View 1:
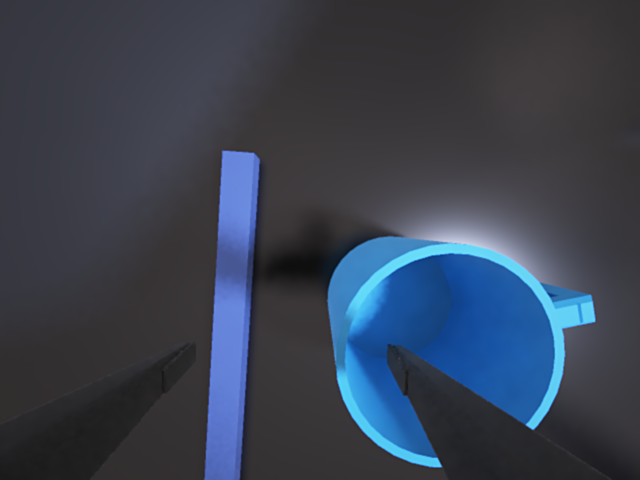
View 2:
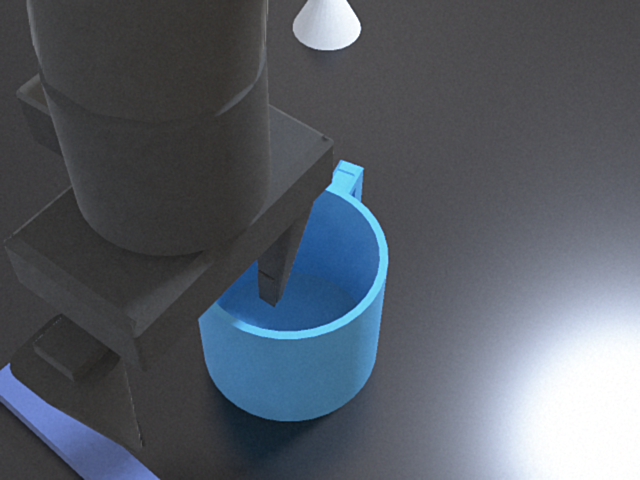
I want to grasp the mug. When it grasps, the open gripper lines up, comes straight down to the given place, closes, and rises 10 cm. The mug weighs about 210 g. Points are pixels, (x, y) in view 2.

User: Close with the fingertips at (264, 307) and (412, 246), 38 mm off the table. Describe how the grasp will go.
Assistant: It's held firmly, and lifts cleanly.
